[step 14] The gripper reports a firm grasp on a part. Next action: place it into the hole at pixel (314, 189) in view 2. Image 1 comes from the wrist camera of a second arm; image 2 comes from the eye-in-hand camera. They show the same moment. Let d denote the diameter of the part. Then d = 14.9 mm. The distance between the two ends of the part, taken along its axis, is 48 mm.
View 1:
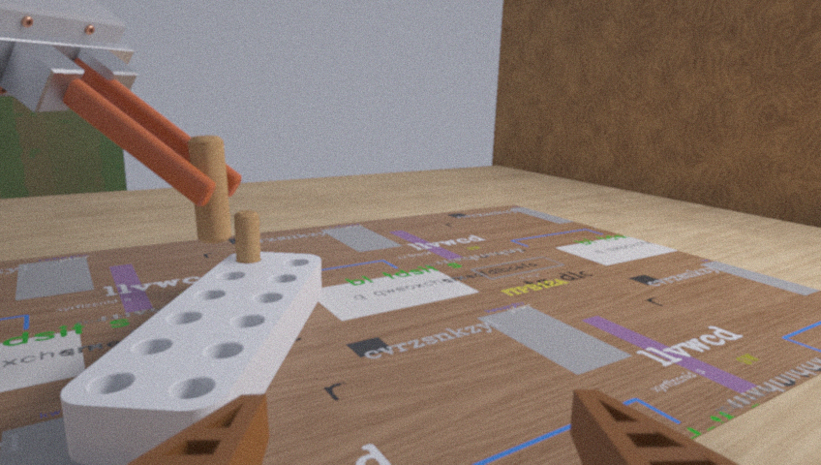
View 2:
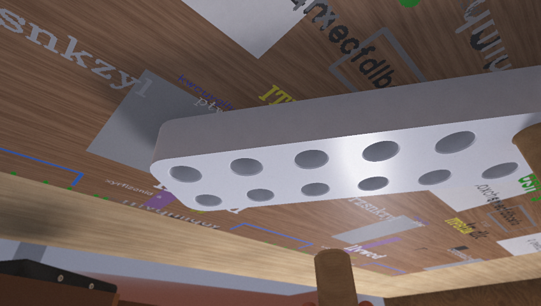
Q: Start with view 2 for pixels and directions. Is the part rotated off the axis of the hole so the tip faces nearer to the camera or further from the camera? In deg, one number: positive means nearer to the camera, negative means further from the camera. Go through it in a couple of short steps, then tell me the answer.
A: If it were straight, the part would be seen about 75° from end-on
It's seen about 73° from end-on
Its tail end leans 75 - 73 = 2° nearer to the camera, so its tip points further from the camera
So: -2
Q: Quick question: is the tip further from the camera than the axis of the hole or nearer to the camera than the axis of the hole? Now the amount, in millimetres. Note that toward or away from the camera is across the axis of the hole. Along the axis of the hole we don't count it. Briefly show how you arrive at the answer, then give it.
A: View 2: tip at [331, 252], hole at [314, 189]
View 1: tip at [214, 240], hole at [247, 320]
Let g be the gap along the axis, d the offset away from view 2's camera, and s the offset to the right in view 2
s ≈ 3.7 mm
In view 2 it looks 27.0 mm out along the axis: 0.9 g + 0.45 d - 0.01 s = 27.0
In view 1 it looks -13.0 mm across the axis (right is positive): 0.94 d + 0.33 s = -13.0
Solving: g = 37.6 mm, d = -15.1 mm
So: 15.1 mm nearer
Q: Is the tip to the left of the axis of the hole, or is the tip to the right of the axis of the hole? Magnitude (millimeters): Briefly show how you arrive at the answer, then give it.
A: Tip at [331, 252], hole at [314, 189]
Gap along the axis ≈ 37.6 mm
Pushed straight in, it lands at [320, 175]
Its miss has a component of 7.3 px to the right
Scale that way ≈ 1.94 px/mm
Offset = 7.3 / 1.94 = 3.8 mm
So: 3.8 mm right
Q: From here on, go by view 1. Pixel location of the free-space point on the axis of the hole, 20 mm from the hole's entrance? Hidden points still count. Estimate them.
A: [246, 280]
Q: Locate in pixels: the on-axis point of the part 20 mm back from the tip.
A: [211, 198]
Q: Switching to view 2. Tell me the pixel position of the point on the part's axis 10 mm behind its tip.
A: [334, 277]
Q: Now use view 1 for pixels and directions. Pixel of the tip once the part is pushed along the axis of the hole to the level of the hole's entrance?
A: [219, 316]
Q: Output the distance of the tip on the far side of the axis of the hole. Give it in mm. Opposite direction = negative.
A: 8.8
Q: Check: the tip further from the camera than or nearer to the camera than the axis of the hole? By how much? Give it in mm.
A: 8.8 mm further
